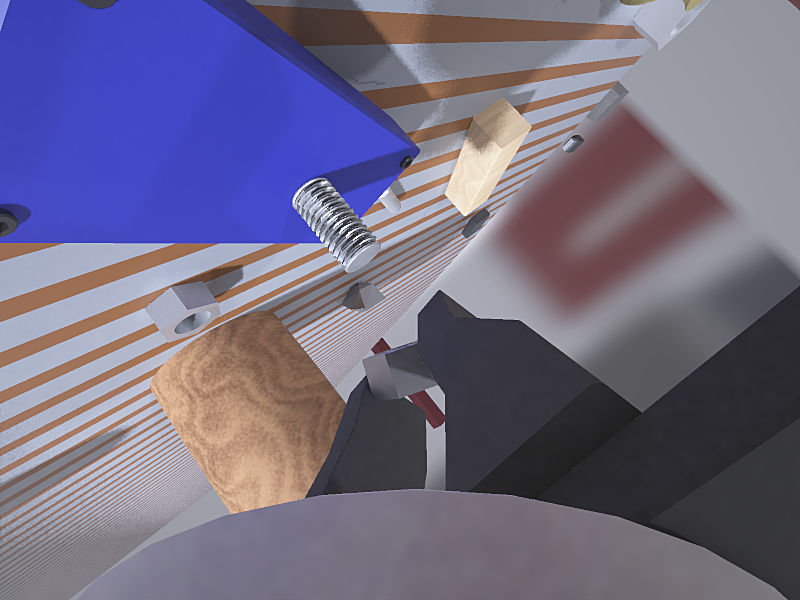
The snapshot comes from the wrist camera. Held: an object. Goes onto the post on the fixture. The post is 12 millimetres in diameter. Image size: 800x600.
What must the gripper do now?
Tilt the object's back end 21° right and 3° towards the camera, pivoting on its leading end. Move the object 5.8 mm right and 1.4 mm away from the camera. Then push it straight on.
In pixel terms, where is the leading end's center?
(405, 345)
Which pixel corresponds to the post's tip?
(364, 258)
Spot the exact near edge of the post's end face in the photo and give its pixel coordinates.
(360, 252)
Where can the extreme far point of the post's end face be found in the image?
(367, 263)
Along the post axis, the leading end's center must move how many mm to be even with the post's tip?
23.8 mm
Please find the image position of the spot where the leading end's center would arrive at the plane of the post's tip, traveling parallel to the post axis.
(345, 271)
